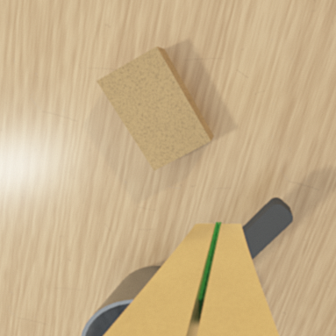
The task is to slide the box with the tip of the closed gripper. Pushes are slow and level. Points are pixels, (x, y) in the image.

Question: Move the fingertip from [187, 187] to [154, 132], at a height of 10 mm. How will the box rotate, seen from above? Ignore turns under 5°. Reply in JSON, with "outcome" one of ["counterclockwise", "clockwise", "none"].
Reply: {"outcome": "clockwise"}
